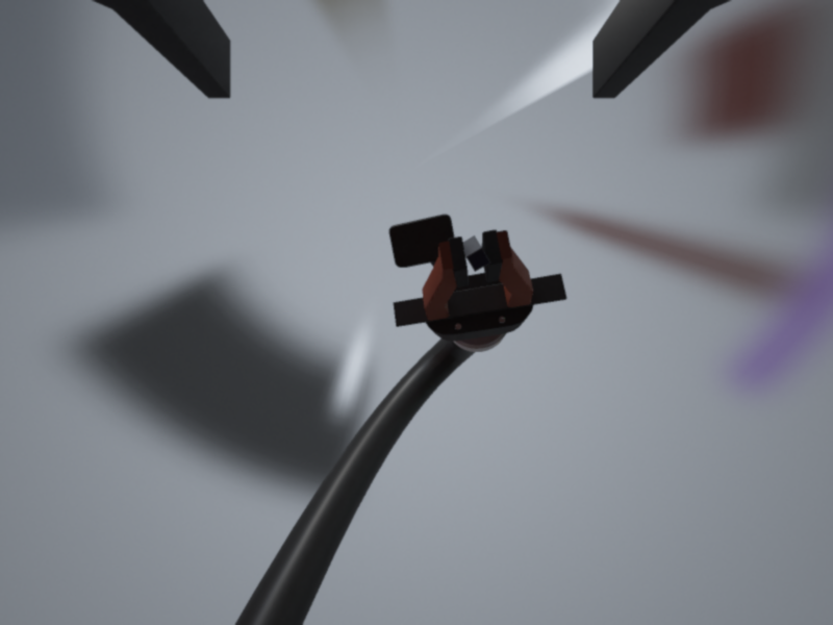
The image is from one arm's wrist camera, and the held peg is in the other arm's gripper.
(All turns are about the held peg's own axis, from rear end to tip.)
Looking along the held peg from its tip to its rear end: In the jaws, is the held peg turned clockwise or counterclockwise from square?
Counterclockwise
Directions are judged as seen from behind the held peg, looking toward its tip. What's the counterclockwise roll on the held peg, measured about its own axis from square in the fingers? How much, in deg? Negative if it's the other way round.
-21
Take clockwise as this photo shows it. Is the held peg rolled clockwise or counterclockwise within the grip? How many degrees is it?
Counterclockwise, 21°
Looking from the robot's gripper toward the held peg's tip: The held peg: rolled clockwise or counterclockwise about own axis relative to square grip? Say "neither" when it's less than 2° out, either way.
Clockwise
